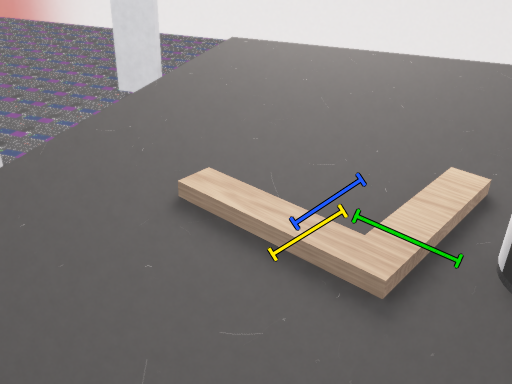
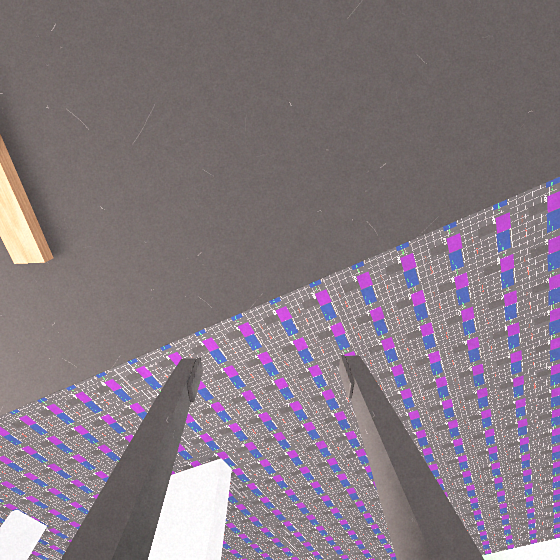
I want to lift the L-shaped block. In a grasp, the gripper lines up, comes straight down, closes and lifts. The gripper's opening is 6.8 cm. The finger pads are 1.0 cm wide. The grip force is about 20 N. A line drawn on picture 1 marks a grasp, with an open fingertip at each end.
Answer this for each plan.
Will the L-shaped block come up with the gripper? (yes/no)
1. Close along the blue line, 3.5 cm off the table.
no
